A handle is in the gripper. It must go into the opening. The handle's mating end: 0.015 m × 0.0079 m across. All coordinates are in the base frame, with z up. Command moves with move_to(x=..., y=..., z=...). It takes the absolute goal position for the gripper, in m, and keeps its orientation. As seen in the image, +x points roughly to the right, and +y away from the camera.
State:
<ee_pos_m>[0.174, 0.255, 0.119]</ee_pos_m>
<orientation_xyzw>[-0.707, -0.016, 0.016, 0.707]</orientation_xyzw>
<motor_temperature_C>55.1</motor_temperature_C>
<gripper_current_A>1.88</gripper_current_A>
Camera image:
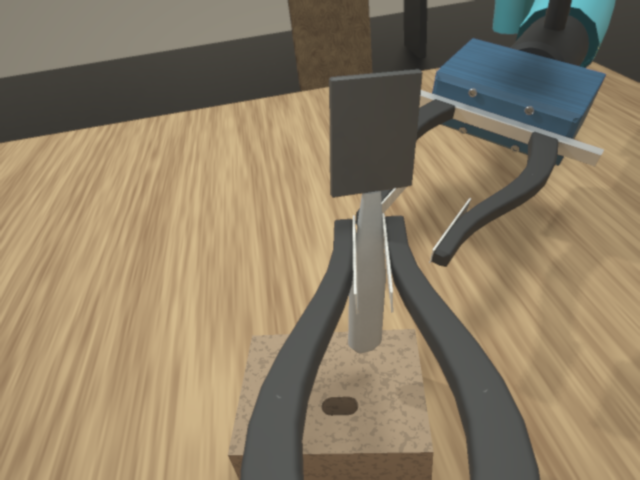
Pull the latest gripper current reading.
1.88 A

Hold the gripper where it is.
move_to(x=0.174, y=0.255, z=0.119)
